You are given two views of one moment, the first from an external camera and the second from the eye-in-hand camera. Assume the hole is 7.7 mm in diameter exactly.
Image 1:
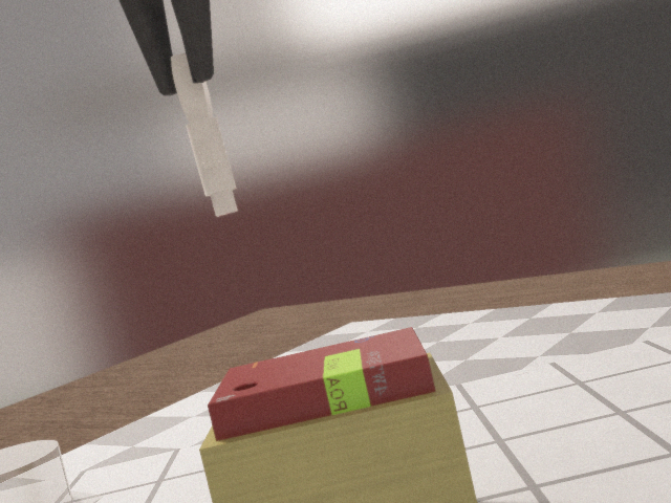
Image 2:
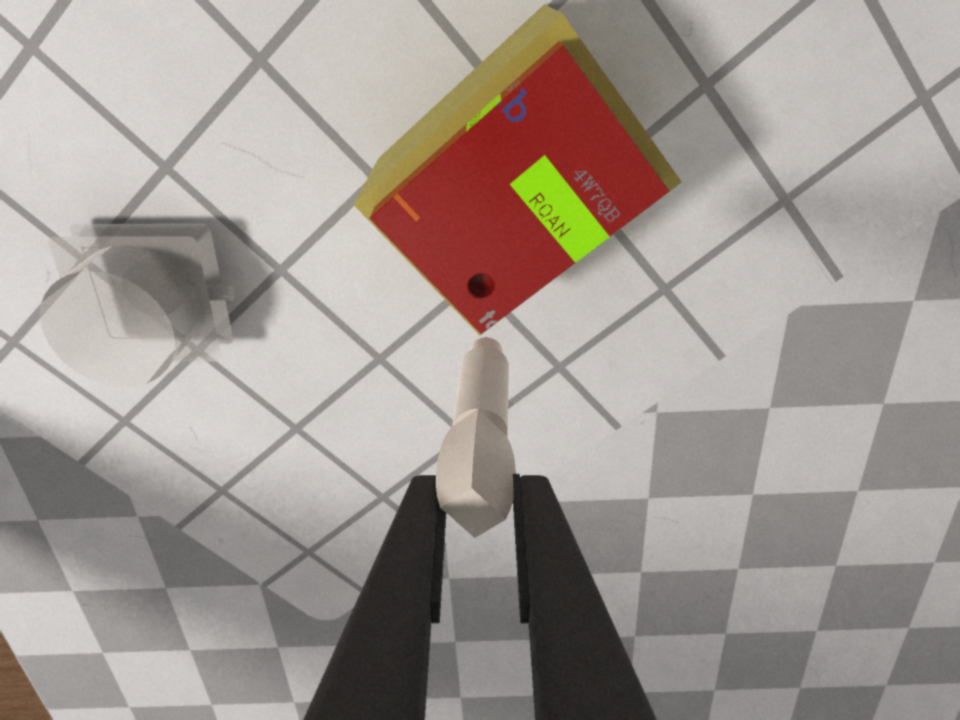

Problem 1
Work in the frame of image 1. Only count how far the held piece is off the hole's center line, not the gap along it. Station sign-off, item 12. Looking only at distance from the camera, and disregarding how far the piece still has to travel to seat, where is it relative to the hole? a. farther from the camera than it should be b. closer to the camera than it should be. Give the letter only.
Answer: a
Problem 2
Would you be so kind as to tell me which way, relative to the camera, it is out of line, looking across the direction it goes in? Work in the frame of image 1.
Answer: Away from the camera
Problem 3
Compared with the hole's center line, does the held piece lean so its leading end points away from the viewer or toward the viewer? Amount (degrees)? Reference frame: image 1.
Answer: Toward, 1.9°
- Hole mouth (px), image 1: [245, 386]
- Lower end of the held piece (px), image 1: [226, 213]
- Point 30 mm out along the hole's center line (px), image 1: [223, 294]
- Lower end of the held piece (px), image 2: [486, 350]
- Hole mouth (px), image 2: [481, 286]
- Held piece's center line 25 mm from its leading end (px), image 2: [481, 416]
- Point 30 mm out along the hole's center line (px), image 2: [481, 333]
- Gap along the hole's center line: 54.3 mm
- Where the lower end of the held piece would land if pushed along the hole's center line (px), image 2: [484, 259]
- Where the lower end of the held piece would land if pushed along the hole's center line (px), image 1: [266, 377]
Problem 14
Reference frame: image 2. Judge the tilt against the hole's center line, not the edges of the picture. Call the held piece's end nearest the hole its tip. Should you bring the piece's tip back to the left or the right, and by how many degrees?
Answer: The left, 2.7°
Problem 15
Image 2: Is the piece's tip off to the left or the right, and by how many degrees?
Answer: The right, 2.7°
